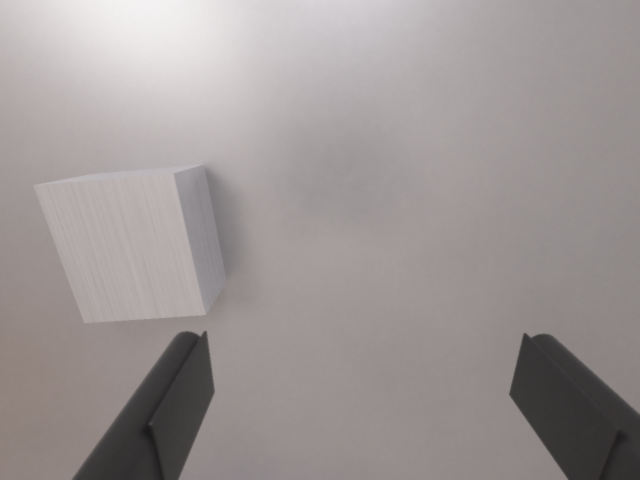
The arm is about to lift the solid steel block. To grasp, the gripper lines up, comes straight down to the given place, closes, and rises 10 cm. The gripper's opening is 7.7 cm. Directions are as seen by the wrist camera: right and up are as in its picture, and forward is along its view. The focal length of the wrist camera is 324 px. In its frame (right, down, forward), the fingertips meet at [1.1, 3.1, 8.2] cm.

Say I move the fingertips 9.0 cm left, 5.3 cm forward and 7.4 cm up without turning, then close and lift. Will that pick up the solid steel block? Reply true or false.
false

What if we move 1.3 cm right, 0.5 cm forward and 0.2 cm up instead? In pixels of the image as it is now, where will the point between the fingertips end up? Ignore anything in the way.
[409, 348]

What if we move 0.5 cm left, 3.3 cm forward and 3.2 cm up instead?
[335, 238]

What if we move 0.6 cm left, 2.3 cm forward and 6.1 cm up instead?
[334, 147]

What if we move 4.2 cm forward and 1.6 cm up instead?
[348, 279]

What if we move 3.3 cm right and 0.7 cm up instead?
[492, 334]

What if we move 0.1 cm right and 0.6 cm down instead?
[365, 385]

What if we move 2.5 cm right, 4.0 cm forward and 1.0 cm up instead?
[414, 296]
